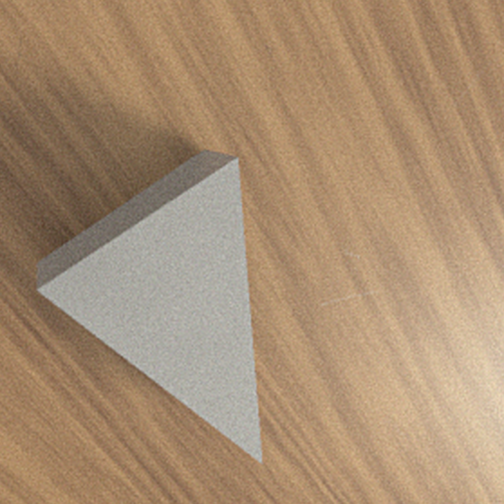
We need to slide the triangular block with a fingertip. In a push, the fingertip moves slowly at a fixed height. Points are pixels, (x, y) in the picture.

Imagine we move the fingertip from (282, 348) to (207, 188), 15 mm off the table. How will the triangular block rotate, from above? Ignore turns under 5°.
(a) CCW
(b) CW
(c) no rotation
a
